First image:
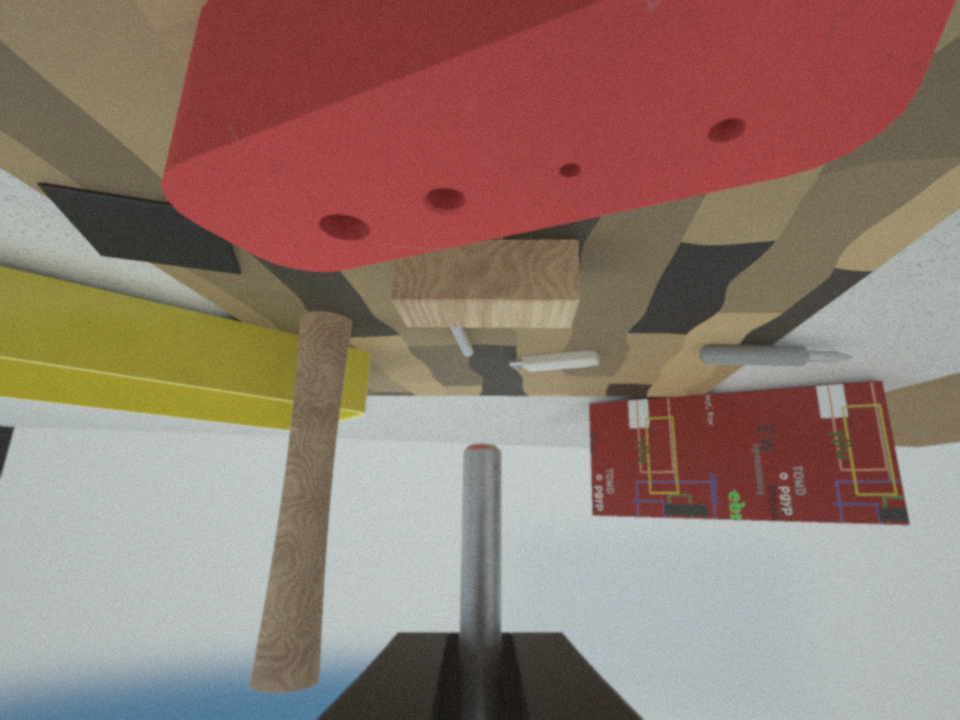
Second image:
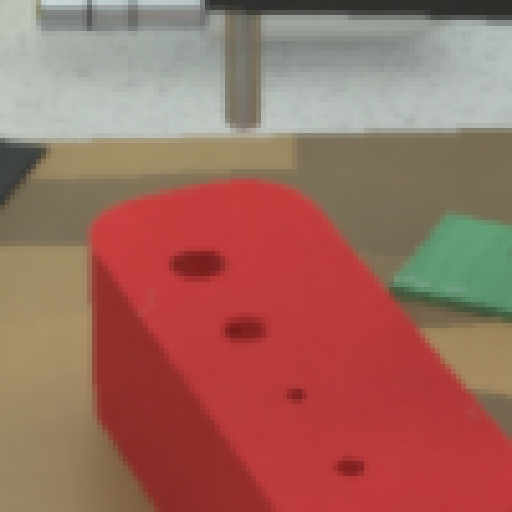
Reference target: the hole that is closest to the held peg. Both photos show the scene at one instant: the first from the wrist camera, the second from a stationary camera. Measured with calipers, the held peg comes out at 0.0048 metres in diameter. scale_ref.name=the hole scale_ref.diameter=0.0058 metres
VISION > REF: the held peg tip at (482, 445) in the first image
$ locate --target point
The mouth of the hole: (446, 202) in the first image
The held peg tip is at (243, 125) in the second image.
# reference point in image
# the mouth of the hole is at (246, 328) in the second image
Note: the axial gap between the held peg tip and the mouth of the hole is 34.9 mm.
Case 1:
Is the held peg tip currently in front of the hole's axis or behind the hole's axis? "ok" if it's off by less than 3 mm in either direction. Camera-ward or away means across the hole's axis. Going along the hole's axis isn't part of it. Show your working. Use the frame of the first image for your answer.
The first image: tip at (482, 445), hole at (446, 202)
The second image: tip at (243, 125), hole at (246, 328)
Let g be the gap along the axis, d the offset away from the first image's camera, and s the offset to the right in the first image
s ≈ 6.1 mm
In the first image it looks 28.9 mm out along the axis: 0.84 g + 0.54 d - 0.02 s = 28.9
In the second image it looks -0.1 mm across the axis (right is positive): -0.99 d - 0.12 s = -0.1
Solving: g = 35.0 mm, d = -0.6 mm
So: ok
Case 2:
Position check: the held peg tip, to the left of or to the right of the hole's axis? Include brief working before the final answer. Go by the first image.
Tip at (482, 445), hole at (446, 202)
Gap along the axis ≈ 34.9 mm
Pushed straight in, it lands at (488, 201)
Its miss has a component of 42.4 px to the right
Scale that way ≈ 6.93 px/mm
Offset = 42.4 / 6.93 = 6.1 mm
So: right
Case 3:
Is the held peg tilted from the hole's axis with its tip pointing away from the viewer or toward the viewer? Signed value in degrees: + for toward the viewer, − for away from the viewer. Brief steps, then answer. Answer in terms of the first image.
Tip at (482, 445)
20 mm back along its center line: (480, 620)
If it were straight, that would be at (477, 620)
The difference has a component of 0.2 px toward the viewer
At about 1.8 px/mm, that's 0.2 / 1.8 = 0.1 mm
Its back end leans asin(0.1 / 20) = 0° that way
So: 0
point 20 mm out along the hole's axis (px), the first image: (439, 332)
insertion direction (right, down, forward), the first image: [0.03, -0.96, 0.28]
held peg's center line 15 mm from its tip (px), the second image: (243, 25)
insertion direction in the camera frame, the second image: [-0.01, 0.90, 0.44]
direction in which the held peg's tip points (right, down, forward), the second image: [-0.01, 0.89, 0.46]
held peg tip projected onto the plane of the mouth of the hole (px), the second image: (245, 351)
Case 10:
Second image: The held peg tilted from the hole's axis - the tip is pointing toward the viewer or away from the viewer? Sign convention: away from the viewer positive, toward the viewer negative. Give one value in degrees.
1
